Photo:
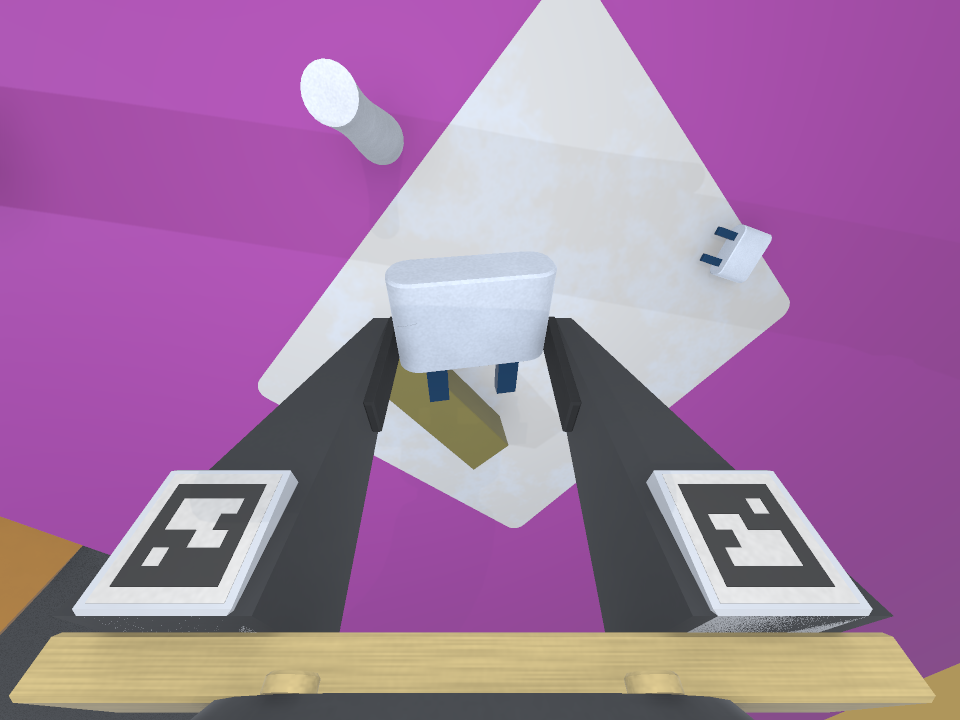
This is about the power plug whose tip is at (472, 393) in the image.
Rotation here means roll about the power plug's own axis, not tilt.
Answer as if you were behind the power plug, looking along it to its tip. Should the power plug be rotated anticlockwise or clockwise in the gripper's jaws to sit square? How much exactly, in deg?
9.4 degrees clockwise
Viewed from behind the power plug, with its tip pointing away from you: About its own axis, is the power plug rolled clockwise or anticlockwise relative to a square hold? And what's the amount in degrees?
9.4 degrees anticlockwise
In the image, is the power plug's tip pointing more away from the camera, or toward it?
away
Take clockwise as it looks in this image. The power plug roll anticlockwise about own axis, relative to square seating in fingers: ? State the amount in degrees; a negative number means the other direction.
9.4
